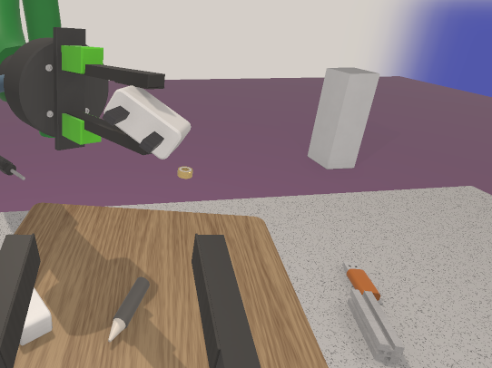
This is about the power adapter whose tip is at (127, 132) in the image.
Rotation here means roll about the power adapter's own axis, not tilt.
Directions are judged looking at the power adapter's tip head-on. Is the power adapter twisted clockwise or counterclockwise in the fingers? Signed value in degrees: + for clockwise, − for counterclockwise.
30

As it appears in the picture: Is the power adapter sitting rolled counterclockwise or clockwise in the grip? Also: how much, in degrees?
clockwise, 30 degrees

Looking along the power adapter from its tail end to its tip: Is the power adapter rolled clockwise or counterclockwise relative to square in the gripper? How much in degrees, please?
counterclockwise, 30 degrees
